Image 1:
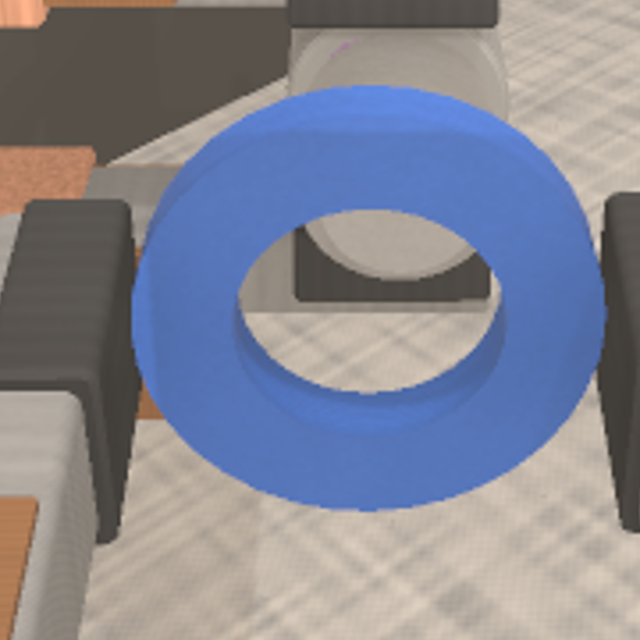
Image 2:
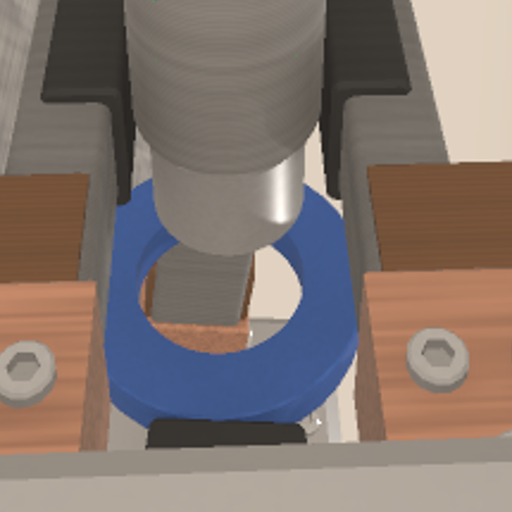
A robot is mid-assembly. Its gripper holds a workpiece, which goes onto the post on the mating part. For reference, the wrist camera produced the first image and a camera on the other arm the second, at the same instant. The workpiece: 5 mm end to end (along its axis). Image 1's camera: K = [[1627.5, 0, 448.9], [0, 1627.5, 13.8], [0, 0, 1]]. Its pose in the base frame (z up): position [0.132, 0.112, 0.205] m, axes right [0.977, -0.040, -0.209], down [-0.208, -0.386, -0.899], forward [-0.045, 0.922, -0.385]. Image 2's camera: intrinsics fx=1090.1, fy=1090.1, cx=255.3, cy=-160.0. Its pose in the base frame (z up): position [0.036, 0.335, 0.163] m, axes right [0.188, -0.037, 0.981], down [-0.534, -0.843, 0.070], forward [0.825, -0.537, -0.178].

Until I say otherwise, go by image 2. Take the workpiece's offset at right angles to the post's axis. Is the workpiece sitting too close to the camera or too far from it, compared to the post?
Too close
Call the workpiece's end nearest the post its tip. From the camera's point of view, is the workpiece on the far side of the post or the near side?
The near side
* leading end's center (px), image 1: [369, 285]
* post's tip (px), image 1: [401, 204]
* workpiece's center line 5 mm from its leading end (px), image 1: [370, 324]
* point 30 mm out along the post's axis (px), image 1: [411, 443]
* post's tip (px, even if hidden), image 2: [229, 202]
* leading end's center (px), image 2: [219, 274]
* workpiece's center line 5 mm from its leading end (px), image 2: [220, 299]
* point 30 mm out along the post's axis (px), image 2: [231, 350]
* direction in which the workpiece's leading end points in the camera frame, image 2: [0.00, -0.84, -0.54]
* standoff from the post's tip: 9.9 mm
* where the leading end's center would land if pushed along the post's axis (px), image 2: [218, 221]
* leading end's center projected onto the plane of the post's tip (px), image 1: [369, 217]
